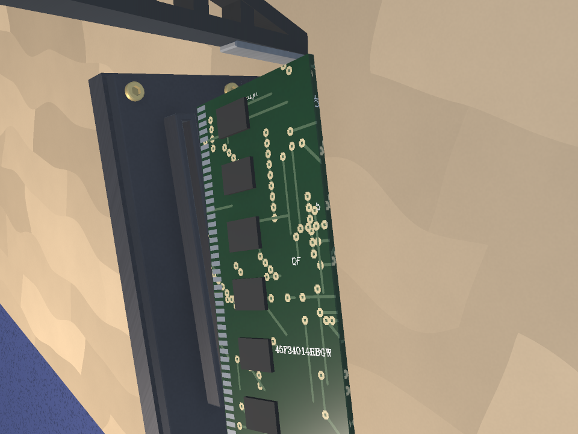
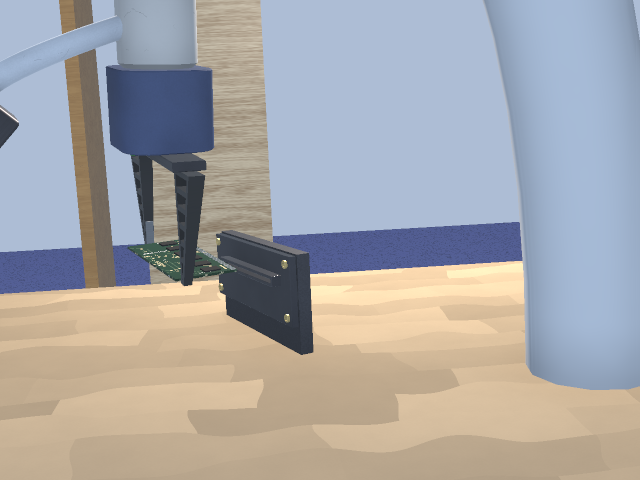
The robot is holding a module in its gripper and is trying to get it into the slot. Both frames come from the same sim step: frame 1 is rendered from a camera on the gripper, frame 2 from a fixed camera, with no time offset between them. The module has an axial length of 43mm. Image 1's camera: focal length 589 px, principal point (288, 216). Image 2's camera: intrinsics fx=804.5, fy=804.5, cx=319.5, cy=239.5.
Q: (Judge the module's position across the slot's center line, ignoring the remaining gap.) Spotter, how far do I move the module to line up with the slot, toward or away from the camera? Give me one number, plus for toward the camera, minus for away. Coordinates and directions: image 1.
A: -15 mm
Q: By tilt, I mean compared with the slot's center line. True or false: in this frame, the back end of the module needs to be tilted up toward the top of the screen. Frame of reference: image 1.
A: False
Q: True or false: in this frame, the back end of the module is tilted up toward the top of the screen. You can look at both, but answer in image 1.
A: True
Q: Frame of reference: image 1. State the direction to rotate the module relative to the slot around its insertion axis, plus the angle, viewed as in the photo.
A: counterclockwise, 6.6°
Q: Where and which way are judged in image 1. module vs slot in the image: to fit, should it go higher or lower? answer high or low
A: high
